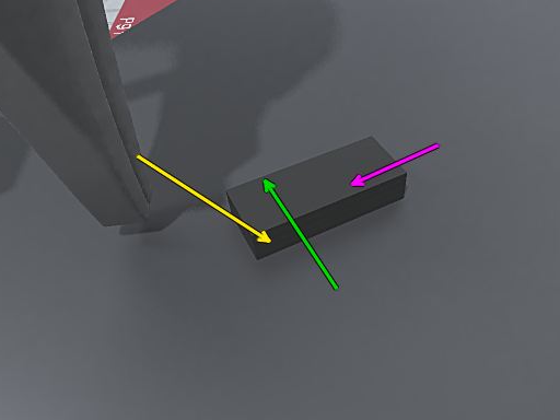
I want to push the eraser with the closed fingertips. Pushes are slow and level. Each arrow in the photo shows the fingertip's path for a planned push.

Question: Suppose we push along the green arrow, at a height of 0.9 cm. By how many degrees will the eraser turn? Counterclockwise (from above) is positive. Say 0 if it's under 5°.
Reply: -53
